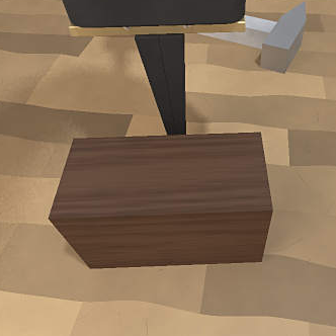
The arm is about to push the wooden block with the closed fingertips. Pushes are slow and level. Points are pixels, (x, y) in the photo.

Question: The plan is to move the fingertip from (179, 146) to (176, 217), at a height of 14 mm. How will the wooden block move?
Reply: It slides along with almost no turn.
